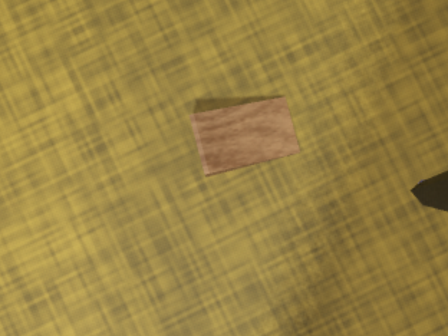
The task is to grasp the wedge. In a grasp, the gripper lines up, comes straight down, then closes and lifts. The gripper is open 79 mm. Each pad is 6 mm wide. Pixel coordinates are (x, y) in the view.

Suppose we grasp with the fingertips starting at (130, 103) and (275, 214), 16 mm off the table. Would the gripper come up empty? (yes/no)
yes
